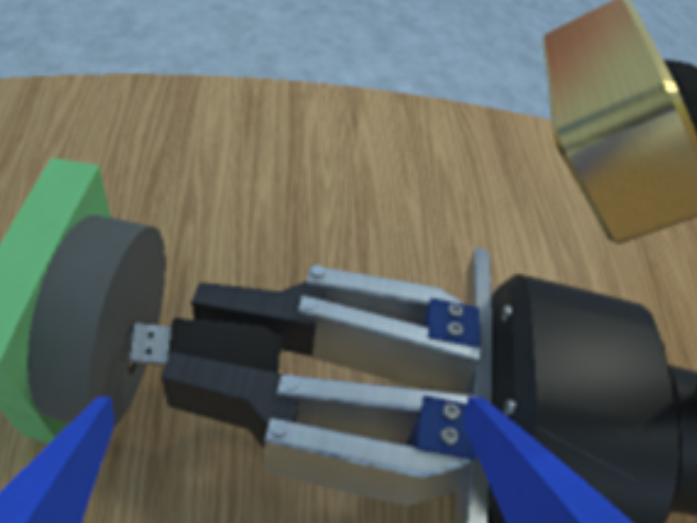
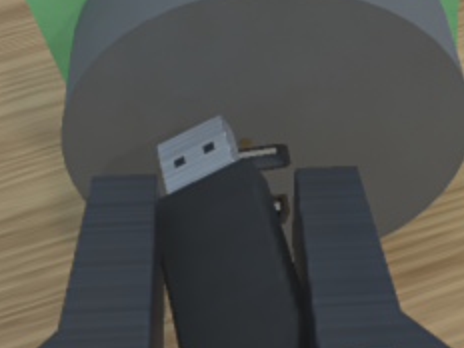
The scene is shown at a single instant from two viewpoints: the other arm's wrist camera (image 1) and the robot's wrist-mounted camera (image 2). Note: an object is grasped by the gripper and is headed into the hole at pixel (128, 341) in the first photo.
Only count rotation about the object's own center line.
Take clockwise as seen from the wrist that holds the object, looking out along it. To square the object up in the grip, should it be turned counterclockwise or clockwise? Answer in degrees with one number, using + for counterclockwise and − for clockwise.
-24
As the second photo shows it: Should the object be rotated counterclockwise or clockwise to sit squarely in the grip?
clockwise
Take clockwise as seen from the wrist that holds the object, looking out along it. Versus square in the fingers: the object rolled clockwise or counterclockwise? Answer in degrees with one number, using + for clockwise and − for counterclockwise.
-24
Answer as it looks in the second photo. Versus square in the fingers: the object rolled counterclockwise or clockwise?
counterclockwise
